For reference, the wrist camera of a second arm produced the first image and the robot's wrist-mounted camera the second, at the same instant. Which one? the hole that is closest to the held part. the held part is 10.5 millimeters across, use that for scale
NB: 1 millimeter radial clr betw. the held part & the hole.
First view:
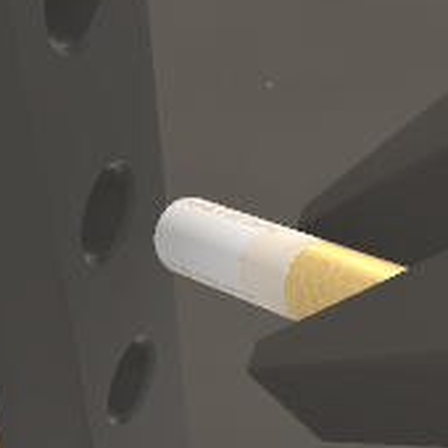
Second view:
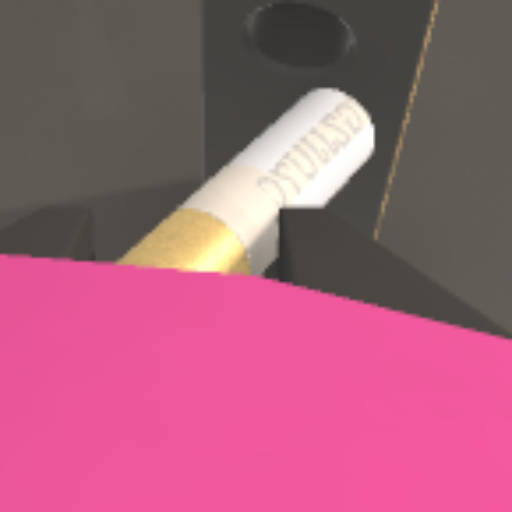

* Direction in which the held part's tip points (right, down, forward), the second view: [0.54, -0.37, 0.76]
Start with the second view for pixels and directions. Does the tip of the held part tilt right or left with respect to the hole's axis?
Right
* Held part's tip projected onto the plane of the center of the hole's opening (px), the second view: (343, 77)
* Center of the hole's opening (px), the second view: (298, 41)
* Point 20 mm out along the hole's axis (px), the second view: (271, 183)
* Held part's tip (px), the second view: (336, 126)
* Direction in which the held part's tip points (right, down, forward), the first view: [-0.72, -0.27, 0.65]
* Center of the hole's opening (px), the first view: (109, 214)
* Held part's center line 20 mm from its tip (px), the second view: (248, 213)
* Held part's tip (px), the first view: (186, 234)
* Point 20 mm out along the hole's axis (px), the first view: (250, 255)
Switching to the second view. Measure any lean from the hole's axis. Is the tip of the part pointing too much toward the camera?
No
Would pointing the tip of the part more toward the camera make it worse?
No
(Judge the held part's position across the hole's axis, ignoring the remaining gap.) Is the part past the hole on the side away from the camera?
Yes
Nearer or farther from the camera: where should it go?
nearer
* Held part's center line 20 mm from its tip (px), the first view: (277, 268)
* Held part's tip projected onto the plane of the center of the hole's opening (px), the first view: (136, 219)
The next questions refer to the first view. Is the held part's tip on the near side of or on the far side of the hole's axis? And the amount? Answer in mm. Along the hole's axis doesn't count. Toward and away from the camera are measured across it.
Far side, 8 mm
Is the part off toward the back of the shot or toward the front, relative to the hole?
Toward the back
